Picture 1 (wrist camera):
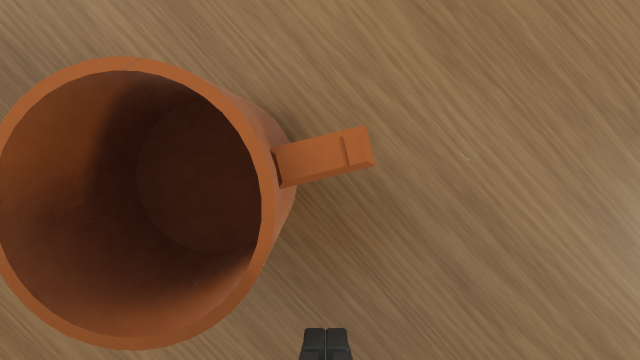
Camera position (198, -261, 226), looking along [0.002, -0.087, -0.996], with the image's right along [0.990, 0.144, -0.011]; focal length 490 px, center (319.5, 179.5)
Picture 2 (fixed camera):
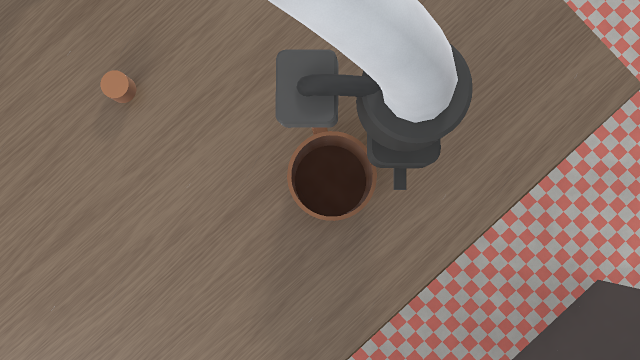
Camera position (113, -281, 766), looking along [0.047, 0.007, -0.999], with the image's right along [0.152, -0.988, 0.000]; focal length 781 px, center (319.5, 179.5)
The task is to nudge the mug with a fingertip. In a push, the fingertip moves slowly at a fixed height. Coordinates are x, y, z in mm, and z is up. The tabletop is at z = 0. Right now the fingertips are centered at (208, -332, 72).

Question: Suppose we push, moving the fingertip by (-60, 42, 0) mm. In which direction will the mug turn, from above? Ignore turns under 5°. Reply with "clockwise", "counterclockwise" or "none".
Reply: clockwise

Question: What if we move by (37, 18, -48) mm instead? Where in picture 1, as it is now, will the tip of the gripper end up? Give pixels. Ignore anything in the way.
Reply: (418, 279)
